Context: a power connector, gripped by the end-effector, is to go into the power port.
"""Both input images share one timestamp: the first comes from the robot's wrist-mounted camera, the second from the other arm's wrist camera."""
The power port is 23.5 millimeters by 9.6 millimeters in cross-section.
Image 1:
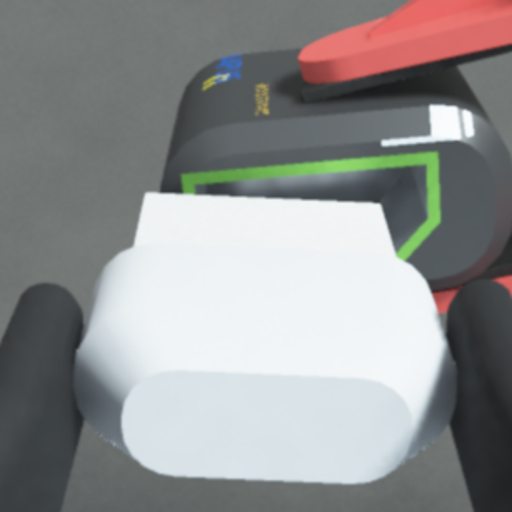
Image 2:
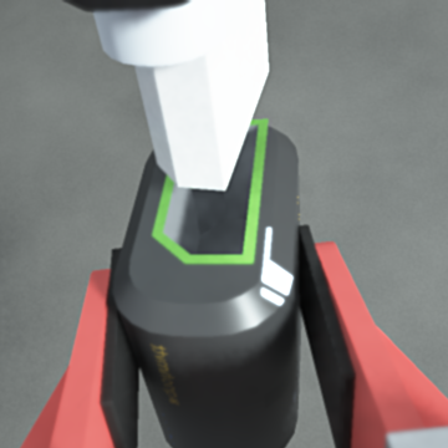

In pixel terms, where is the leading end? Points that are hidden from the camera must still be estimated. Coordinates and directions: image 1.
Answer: (260, 240)
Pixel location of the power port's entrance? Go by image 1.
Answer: (313, 218)
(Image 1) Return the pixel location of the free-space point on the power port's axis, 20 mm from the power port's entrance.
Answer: (322, 299)
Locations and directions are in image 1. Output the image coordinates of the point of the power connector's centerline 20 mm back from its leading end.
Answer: (263, 328)
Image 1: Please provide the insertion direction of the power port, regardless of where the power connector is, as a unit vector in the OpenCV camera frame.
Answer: [0.02, -0.40, 0.91]
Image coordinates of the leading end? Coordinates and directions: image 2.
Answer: (212, 125)
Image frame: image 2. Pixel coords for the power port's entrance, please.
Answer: (212, 185)
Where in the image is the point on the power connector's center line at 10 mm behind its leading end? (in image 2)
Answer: (201, 49)
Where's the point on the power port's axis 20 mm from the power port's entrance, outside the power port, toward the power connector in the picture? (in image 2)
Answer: (187, 28)
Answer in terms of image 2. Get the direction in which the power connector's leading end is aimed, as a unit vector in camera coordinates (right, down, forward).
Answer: [0.15, 0.63, 0.76]
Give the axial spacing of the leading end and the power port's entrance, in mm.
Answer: 5
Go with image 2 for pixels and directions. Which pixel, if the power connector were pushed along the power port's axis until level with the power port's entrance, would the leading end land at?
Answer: (217, 156)
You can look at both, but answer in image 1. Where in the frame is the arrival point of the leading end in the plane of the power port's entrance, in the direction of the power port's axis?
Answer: (260, 223)
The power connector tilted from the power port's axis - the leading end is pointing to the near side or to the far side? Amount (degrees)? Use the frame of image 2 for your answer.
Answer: 1° to the far side
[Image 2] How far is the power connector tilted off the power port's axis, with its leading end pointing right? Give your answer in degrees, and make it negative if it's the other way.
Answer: 0
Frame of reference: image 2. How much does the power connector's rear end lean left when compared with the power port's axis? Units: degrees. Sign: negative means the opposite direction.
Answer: 0
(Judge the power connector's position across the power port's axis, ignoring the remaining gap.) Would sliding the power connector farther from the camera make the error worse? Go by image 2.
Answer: Yes
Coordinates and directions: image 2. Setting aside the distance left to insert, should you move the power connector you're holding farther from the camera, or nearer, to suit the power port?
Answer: Nearer
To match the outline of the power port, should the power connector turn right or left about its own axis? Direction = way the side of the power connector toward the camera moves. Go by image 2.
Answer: right
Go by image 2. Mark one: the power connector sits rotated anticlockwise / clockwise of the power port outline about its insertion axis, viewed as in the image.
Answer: clockwise
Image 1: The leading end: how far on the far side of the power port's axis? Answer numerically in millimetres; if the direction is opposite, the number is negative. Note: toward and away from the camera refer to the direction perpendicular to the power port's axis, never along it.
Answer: 0
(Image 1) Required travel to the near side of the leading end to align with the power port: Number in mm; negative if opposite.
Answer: 0
